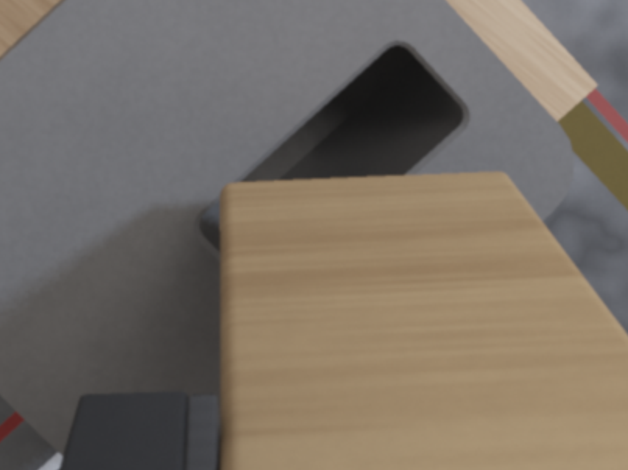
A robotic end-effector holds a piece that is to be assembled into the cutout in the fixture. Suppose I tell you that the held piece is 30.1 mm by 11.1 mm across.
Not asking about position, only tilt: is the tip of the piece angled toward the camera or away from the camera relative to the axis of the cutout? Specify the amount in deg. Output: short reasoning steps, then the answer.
If it were straight, the piece would be seen about 18° from end-on
It's seen about 19° from end-on
Its back end leans 19 - 18 = 1° away from the camera, so its tip points toward the camera
Final answer: 1° toward
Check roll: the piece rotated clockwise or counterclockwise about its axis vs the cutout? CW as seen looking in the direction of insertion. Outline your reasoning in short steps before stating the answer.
Across its tip, its midline runs from (221, 235) to (510, 222)
Matched to the cutout, that would run from (260, 324) to (474, 131)
So it's rolled about 41° clockwise
Final answer: clockwise
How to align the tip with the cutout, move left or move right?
left
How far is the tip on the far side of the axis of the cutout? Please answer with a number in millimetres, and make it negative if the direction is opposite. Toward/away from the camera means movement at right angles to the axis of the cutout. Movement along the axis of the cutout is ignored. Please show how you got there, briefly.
Tip at (366, 228), cutout at (331, 172)
Gap along the axis ≈ 10.7 mm
Pushed straight in, it lands at (358, 200)
Its miss has a component of 34.1 px away from the camera
Scale that way ≈ 8.73 px/mm
Offset = 34.1 / 8.73 = 3.9 mm
Final answer: 3.9
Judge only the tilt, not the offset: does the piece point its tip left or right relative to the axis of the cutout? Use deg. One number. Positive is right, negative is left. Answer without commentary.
-1
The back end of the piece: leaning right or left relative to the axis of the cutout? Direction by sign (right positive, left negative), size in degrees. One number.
1
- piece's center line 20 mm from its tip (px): (390, 297)
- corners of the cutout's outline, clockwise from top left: (192, 226), (398, 39), (471, 117), (265, 301)
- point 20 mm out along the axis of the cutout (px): (344, 224)
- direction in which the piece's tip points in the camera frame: [-0.04, -0.15, 0.99]
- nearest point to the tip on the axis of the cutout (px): (337, 198)
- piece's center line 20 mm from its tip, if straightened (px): (386, 294)
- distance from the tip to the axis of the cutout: 4.4 mm
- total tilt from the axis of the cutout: 1°
